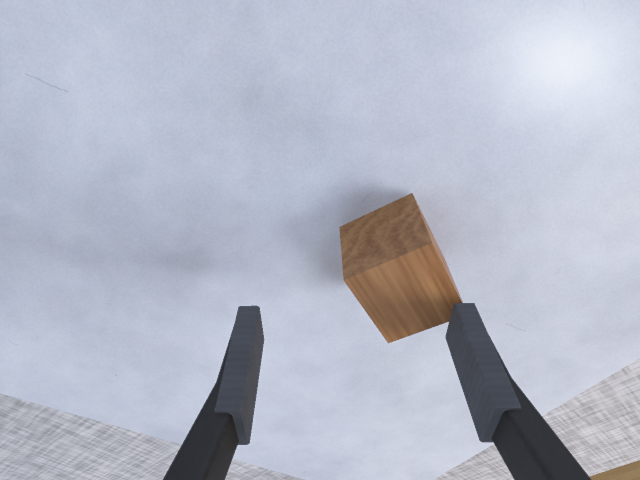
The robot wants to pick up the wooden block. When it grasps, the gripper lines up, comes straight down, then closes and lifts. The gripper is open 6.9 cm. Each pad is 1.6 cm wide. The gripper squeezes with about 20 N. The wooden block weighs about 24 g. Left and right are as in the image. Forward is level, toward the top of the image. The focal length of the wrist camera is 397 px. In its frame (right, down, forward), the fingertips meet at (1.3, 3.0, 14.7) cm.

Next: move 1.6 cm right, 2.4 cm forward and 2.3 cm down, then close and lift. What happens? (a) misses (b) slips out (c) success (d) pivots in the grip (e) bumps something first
c
